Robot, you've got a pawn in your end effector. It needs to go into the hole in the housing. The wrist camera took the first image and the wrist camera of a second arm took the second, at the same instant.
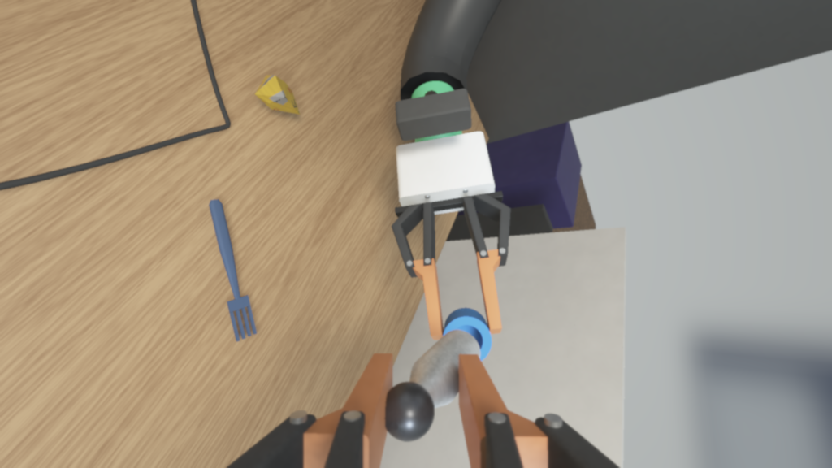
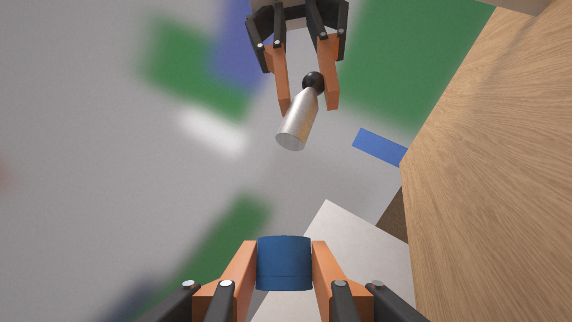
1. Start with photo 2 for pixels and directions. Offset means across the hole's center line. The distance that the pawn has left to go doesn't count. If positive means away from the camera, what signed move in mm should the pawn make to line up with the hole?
+17 mm
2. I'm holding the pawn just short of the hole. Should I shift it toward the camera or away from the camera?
I should shift it away from the camera.
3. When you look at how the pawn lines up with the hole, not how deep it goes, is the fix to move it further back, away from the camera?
Yes
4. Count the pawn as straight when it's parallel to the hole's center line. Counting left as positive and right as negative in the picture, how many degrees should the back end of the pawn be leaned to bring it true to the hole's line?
20°
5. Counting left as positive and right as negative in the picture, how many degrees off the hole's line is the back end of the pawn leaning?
-20°
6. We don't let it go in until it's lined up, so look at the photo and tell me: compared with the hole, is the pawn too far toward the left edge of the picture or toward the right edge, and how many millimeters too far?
Toward the right edge, 4 mm
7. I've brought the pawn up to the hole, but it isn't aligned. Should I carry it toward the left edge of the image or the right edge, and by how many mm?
The left edge, 4 mm
